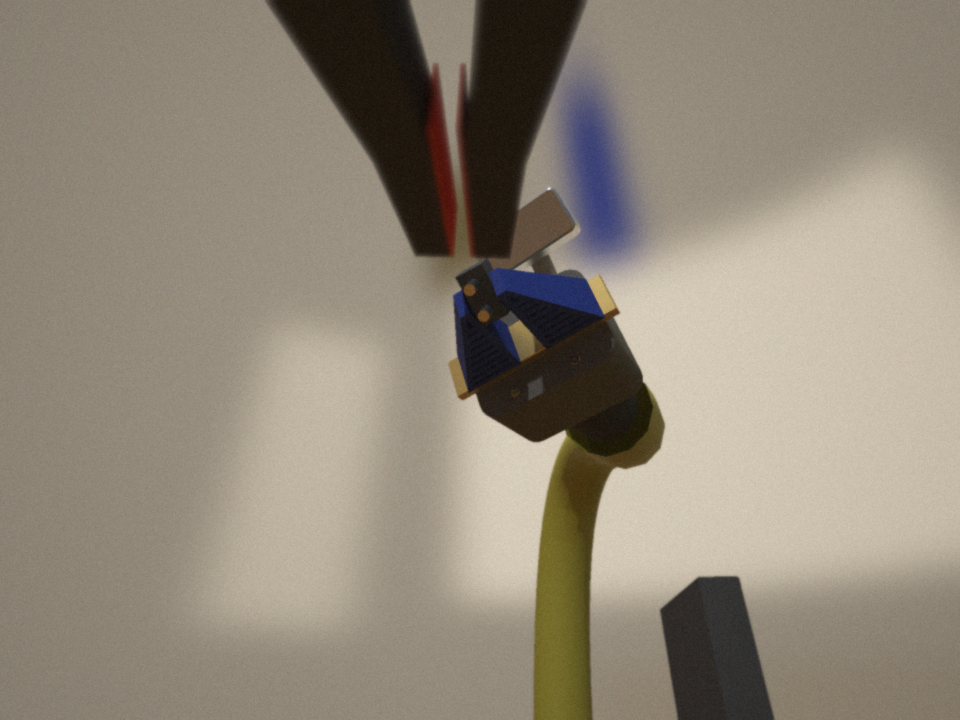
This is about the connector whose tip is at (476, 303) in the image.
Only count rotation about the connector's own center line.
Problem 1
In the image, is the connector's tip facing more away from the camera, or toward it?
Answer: toward
